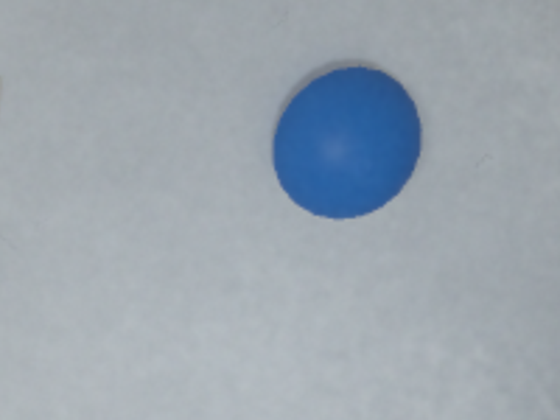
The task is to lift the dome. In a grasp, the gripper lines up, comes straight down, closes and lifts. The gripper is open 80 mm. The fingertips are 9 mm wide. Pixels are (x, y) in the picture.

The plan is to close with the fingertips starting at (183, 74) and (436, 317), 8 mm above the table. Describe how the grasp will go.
It slips out of the fingers as they lift.
